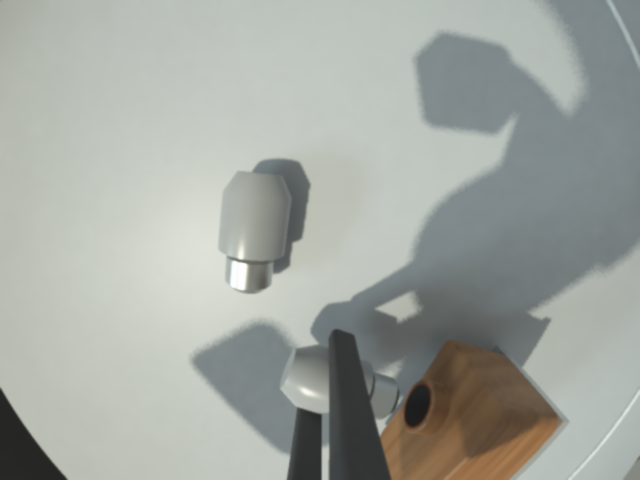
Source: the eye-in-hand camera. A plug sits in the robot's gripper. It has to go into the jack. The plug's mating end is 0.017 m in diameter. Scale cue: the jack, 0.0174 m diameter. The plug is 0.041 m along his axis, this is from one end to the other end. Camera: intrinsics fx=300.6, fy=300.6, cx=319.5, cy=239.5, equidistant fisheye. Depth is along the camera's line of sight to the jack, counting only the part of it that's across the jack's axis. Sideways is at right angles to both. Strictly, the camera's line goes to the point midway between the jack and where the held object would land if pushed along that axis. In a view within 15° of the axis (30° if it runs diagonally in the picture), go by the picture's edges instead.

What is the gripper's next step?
It's lined up and straight, so push it straight in.
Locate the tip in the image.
(390, 400)
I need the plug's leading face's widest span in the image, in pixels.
31 px
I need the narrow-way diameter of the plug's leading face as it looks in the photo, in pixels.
14 px
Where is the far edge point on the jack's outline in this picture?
(406, 403)
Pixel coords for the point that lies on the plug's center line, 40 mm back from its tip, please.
(289, 368)
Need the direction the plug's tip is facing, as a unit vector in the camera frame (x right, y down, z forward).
[0.92, 0.38, 0.07]
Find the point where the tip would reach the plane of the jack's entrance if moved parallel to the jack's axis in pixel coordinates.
(416, 405)
